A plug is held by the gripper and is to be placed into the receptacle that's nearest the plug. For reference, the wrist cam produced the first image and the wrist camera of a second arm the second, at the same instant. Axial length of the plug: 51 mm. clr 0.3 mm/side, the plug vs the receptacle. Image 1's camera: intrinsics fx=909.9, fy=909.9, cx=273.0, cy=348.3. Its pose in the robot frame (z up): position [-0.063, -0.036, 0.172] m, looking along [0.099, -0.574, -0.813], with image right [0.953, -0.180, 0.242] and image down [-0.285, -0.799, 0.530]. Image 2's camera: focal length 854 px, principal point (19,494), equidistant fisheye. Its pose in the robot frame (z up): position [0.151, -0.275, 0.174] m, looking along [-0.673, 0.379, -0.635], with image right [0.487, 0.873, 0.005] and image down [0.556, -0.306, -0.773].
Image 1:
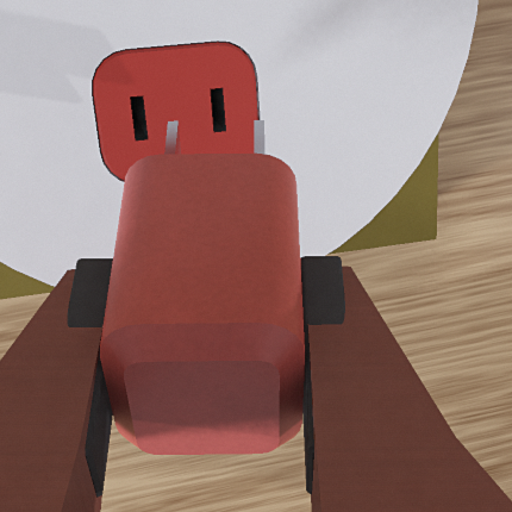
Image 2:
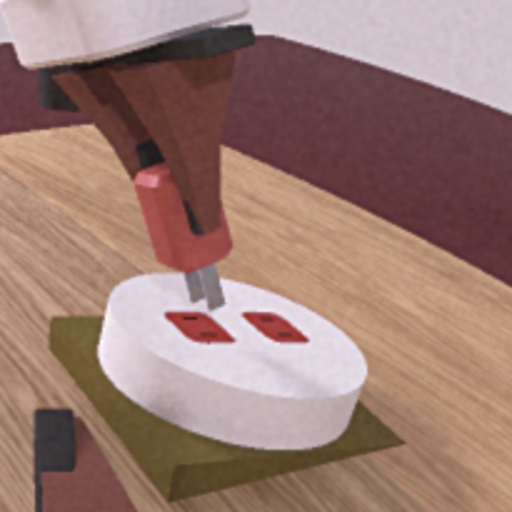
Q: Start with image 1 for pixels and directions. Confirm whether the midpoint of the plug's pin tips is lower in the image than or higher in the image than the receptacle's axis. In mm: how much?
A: lower, 1.6 mm

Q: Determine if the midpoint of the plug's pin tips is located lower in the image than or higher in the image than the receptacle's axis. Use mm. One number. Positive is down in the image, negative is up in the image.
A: 1.6

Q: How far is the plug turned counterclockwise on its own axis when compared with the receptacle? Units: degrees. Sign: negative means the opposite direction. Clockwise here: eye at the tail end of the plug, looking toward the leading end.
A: 0

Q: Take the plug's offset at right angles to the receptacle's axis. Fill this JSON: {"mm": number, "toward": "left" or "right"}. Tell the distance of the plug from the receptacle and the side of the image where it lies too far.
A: {"mm": 4.1, "toward": "right"}

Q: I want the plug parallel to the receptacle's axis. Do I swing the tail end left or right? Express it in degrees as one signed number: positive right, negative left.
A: 12

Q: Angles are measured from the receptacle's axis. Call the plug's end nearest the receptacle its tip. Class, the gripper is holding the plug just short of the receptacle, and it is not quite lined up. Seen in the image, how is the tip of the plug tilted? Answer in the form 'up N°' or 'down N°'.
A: up 24°

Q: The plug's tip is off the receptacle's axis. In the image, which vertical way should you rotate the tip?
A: Down
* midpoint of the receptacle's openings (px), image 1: (179,114)
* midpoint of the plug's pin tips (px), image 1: (217,137)
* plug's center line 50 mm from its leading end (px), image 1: (205,401)
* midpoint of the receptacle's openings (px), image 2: (199,326)
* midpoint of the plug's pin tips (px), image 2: (208,304)
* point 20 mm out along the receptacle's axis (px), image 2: (212,276)
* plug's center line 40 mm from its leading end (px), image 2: (179,197)
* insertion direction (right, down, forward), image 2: [-0.14, 0.79, 0.59]
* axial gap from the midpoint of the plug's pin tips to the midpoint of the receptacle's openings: 11.1 mm
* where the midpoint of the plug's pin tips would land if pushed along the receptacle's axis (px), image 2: (200,331)
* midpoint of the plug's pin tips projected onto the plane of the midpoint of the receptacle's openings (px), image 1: (204,123)

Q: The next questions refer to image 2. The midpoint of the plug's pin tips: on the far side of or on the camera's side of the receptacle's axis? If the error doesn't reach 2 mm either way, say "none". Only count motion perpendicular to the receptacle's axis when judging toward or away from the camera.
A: camera's side

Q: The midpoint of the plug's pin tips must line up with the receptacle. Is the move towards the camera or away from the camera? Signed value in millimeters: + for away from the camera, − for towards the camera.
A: 4.3
